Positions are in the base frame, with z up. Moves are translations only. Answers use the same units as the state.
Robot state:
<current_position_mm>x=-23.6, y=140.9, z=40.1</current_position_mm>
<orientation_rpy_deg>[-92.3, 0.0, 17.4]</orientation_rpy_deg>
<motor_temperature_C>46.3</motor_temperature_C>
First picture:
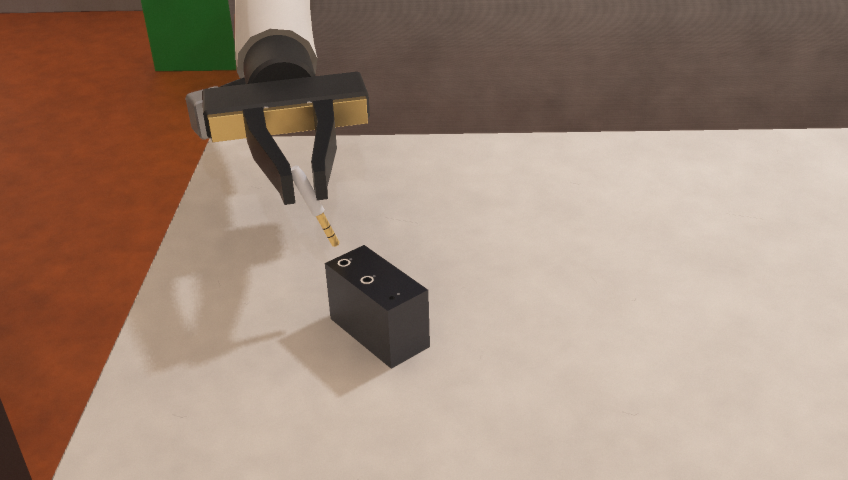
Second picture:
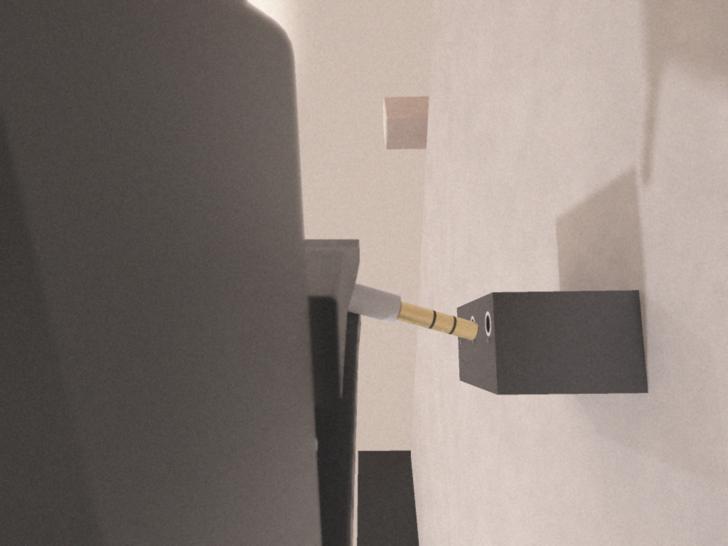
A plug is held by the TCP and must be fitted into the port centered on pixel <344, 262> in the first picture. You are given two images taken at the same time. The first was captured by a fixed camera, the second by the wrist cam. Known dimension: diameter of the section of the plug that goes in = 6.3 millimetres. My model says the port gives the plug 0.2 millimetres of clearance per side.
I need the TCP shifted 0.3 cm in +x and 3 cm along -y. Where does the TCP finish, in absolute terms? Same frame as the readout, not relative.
x=-20.6, y=110.9, z=40.1

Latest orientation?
[-92.3, 0.0, 17.4]
